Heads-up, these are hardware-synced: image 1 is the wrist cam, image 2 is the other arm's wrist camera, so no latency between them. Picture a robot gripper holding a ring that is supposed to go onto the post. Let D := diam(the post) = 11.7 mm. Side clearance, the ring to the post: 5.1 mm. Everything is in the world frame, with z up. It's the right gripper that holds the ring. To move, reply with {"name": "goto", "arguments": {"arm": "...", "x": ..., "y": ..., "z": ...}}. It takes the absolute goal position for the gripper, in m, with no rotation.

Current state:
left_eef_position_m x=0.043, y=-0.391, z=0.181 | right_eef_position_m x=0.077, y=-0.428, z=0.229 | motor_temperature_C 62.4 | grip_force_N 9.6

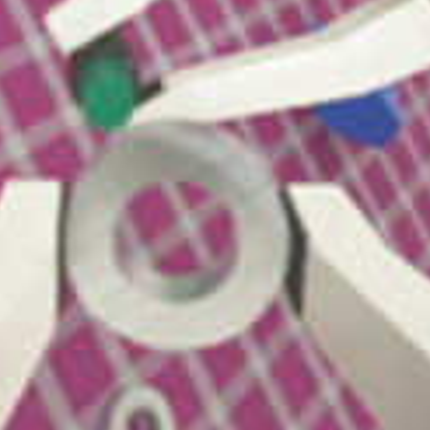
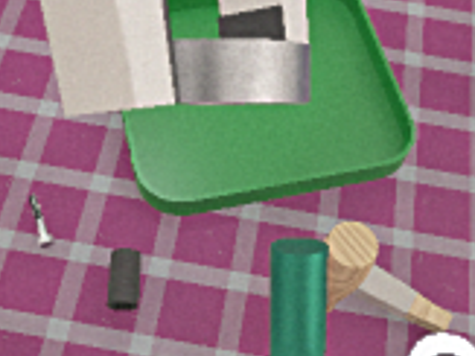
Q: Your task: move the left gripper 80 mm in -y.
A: {"name": "goto", "arguments": {"arm": "left", "x": 0.043, "y": -0.471, "z": 0.181}}
